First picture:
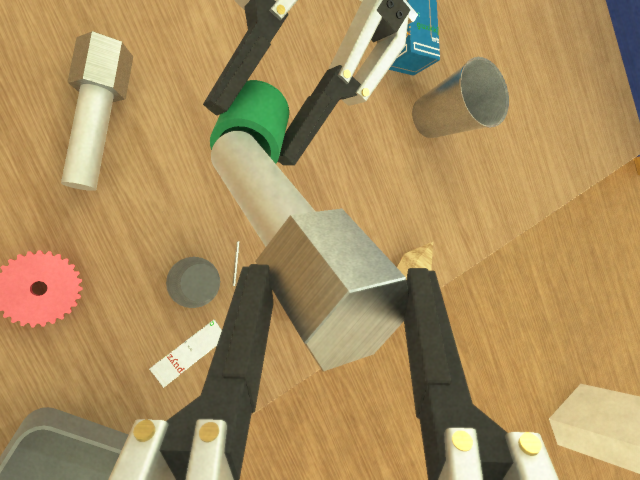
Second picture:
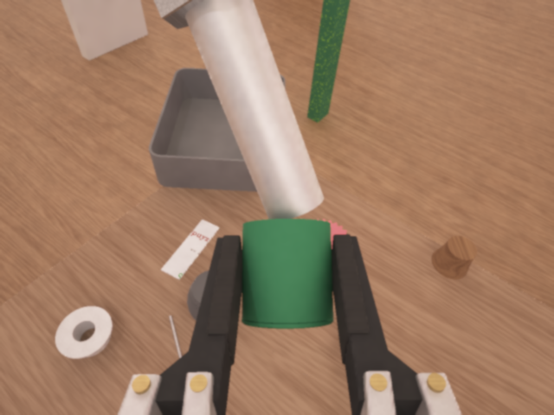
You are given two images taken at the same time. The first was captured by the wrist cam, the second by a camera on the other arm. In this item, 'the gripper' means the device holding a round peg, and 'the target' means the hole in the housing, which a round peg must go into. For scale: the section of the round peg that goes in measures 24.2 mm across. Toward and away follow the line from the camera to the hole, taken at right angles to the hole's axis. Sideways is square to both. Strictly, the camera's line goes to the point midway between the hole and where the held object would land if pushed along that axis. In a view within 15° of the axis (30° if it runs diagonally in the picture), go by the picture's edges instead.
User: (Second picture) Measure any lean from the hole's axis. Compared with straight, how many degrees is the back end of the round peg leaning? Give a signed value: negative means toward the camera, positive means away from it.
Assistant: -28°

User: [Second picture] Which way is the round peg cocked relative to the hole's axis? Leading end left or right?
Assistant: Right

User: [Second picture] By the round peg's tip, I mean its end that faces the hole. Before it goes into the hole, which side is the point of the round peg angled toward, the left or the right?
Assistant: It's angled toward the right.

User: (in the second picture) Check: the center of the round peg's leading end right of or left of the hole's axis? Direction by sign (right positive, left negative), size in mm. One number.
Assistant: 3.8

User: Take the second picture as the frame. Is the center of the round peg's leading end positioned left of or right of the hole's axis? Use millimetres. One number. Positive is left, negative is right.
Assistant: -3.8

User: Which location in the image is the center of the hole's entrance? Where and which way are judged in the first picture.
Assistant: (244, 149)

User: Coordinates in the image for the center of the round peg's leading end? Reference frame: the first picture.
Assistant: (234, 153)

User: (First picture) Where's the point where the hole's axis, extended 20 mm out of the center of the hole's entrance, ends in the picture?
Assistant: (235, 174)

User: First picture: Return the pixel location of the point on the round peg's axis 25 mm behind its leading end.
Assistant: (253, 179)

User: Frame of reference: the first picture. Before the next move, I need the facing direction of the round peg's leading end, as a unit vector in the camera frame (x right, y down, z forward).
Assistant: [-0.48, -0.59, 0.65]

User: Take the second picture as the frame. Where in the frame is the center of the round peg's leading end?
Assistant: (295, 206)

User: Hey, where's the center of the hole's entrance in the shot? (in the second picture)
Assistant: (286, 224)

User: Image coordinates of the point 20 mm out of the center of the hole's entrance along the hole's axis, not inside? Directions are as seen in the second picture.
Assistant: (286, 176)

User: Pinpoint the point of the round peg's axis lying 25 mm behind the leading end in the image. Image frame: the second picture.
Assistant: (273, 149)

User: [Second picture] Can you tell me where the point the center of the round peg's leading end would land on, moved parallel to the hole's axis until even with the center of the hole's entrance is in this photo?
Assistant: (295, 224)

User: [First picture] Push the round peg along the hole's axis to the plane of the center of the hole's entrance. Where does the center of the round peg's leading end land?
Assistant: (238, 145)

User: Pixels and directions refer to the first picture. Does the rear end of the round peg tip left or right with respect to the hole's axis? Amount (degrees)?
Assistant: 28° right

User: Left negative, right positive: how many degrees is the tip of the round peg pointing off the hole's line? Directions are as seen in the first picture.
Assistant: -28°
